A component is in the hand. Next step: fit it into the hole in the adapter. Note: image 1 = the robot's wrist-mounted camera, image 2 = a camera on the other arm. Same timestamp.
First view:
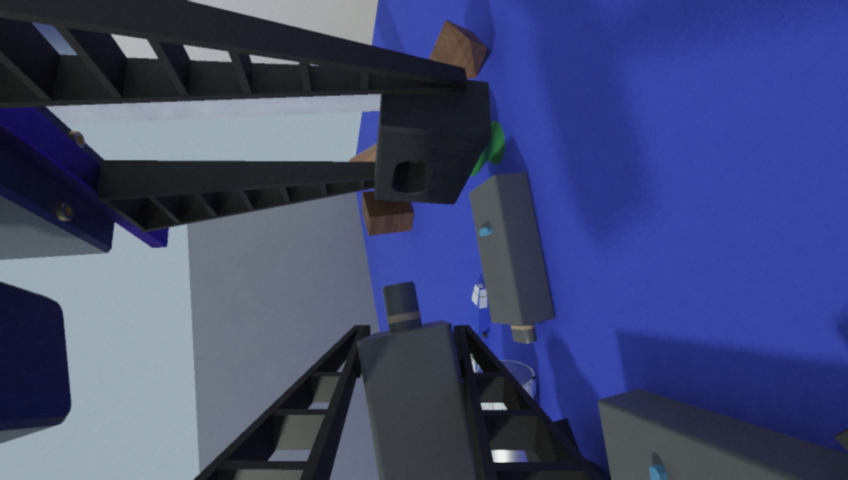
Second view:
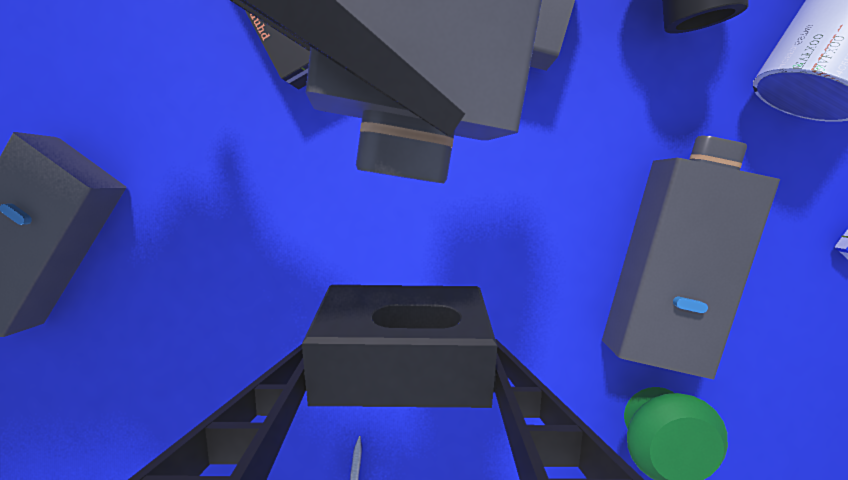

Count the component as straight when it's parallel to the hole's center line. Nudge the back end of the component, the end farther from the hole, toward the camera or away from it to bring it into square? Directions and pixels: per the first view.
Toward the camera
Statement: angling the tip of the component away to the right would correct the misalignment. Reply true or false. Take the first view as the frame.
true
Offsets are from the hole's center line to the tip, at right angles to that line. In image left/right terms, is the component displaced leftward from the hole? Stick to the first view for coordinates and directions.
Yes
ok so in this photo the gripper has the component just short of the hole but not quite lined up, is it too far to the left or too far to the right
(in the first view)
too far to the left
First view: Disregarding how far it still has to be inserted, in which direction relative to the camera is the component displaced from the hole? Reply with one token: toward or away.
toward
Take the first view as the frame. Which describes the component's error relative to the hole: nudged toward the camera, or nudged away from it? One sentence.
It's nudged toward the camera.
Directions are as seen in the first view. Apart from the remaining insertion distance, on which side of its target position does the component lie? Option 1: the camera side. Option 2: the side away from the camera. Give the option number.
1
